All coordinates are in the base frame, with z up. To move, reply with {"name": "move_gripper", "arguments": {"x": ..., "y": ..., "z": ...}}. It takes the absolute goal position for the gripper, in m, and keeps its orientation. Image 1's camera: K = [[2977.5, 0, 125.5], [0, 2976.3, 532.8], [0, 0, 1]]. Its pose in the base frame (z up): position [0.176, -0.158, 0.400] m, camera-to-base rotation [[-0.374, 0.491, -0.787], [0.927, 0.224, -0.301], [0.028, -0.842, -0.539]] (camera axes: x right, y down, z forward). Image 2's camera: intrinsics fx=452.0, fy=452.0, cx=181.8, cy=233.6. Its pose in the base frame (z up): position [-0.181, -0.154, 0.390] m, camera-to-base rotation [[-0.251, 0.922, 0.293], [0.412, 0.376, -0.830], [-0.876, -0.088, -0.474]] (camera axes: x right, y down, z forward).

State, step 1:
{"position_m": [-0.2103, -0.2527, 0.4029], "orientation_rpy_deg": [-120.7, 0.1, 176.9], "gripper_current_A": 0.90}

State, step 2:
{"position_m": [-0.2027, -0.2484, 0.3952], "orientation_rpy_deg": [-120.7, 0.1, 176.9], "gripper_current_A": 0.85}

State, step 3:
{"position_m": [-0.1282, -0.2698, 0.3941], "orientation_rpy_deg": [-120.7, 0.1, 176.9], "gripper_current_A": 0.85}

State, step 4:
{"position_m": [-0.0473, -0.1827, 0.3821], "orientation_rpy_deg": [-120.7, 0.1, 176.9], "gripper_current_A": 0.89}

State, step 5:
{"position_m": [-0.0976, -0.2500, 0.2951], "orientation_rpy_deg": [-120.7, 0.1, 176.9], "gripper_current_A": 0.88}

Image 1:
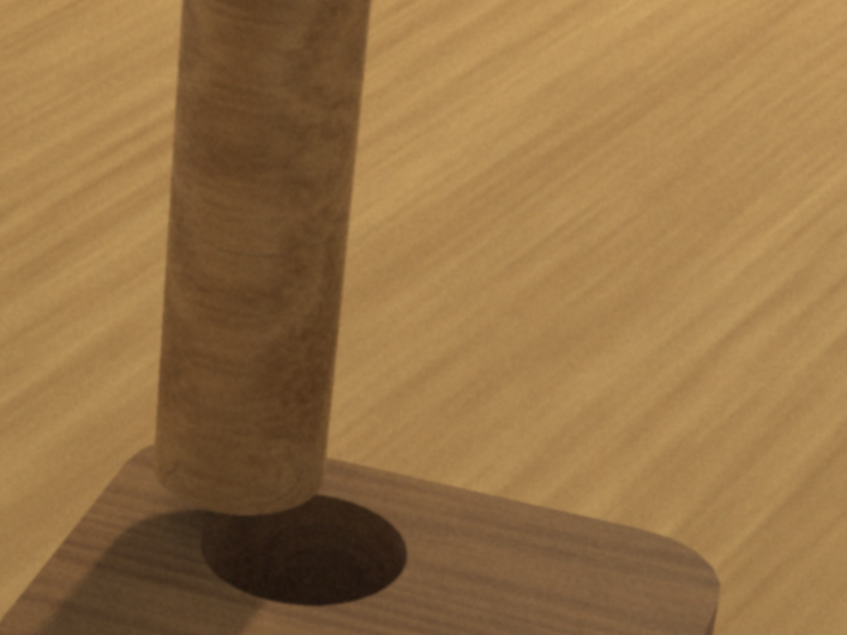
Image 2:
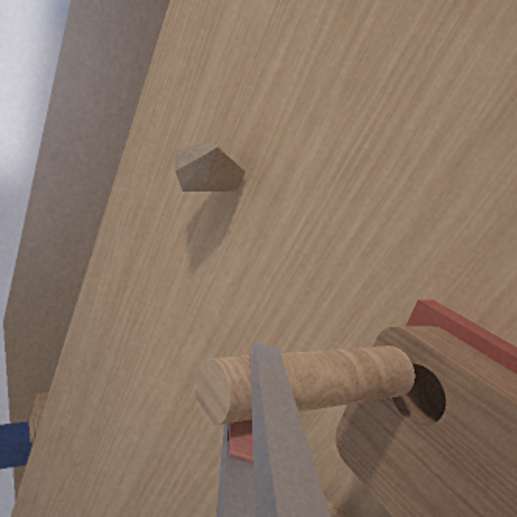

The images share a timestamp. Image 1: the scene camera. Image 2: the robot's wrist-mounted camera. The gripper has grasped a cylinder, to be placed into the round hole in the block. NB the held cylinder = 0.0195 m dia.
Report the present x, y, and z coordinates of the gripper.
[-0.0976, -0.2500, 0.2951]
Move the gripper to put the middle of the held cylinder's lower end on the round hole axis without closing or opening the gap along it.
{"name": "move_gripper", "arguments": {"x": -0.0934, "y": -0.2404, "z": 0.2951}}
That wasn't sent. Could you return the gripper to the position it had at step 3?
{"name": "move_gripper", "arguments": {"x": -0.1282, "y": -0.2698, "z": 0.3941}}
